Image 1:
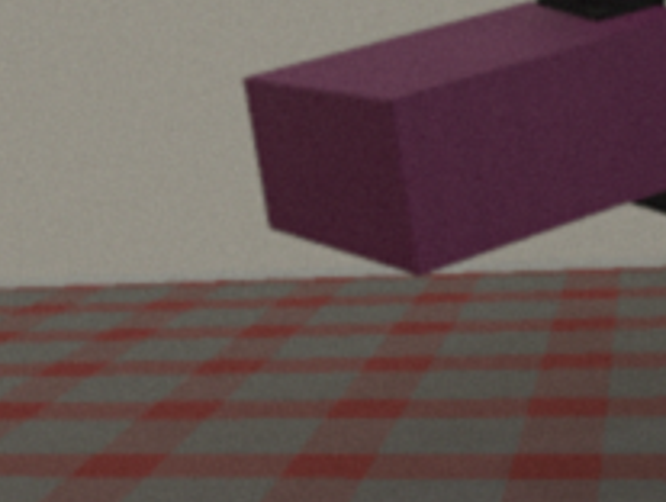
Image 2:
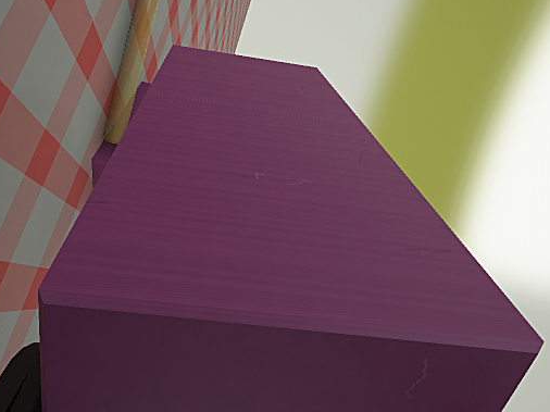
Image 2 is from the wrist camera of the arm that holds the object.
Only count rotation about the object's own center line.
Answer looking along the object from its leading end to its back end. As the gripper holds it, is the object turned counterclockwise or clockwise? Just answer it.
Counterclockwise
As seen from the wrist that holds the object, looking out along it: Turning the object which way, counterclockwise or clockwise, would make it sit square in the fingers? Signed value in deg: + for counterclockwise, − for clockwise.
9
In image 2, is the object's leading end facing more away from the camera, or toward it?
Away
